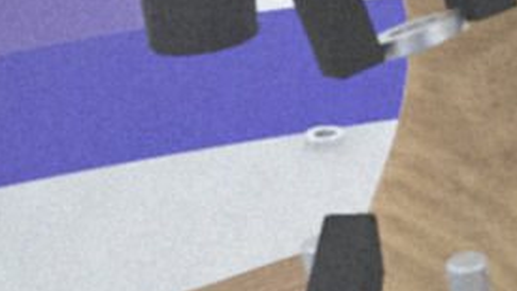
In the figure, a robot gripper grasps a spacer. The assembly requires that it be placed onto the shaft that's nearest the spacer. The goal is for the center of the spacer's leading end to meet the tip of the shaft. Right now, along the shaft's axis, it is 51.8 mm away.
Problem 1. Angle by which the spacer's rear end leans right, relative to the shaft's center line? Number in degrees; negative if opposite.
-12
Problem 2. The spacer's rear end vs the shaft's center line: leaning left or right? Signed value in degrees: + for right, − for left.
-12
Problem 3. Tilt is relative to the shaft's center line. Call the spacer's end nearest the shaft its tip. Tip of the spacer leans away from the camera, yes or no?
No
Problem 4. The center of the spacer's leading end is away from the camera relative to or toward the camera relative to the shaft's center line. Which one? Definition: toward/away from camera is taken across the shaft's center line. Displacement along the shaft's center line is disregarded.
Away
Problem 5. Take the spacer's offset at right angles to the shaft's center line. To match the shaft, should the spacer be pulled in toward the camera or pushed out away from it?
Pulled in
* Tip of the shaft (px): (466, 259)
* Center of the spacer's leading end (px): (420, 43)
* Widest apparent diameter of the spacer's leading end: 100 px
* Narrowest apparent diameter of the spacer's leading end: 15 px
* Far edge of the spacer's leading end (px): (420, 36)
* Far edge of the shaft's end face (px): (464, 251)
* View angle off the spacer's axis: 82°
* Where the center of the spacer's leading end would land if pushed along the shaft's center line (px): (451, 257)
